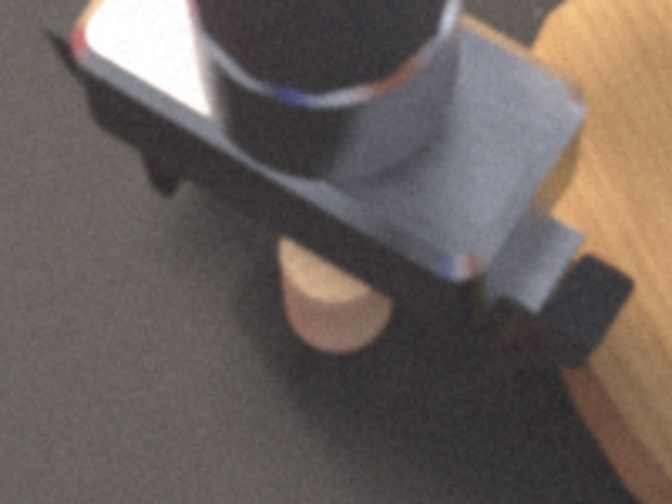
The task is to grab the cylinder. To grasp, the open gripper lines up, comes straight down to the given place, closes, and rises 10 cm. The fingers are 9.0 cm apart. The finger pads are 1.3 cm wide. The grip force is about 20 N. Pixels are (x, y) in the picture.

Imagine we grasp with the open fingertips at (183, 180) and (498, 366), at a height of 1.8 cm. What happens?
It's held firmly, and lifts cleanly.
